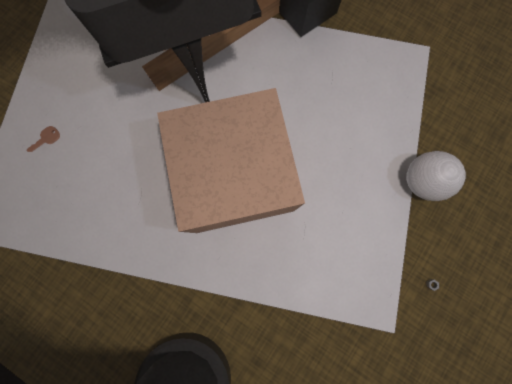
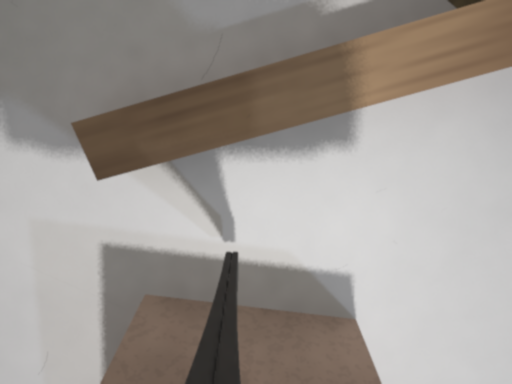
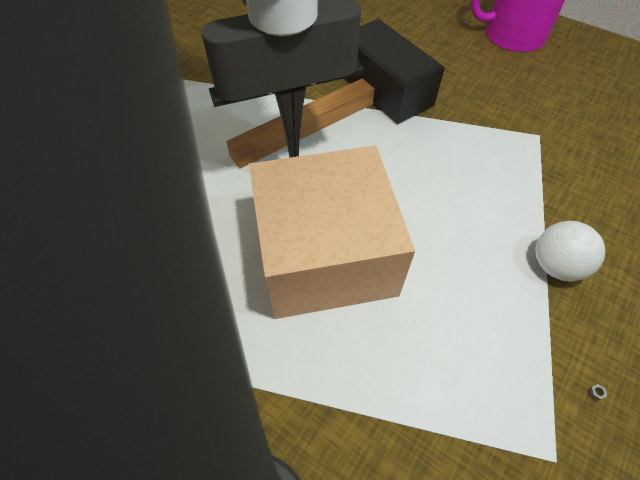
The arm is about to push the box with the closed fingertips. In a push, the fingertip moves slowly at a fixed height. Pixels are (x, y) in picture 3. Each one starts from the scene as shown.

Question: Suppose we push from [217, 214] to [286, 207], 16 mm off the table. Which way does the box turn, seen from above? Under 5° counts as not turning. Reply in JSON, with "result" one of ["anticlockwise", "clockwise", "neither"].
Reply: {"result": "clockwise"}

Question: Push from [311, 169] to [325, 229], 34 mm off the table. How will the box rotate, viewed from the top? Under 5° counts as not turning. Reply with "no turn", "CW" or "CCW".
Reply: no turn

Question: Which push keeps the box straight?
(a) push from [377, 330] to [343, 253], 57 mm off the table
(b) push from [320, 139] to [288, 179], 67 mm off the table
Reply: (a)

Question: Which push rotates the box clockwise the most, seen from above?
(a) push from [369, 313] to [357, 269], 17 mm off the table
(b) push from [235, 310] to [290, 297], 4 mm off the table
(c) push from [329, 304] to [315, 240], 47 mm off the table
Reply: (c)
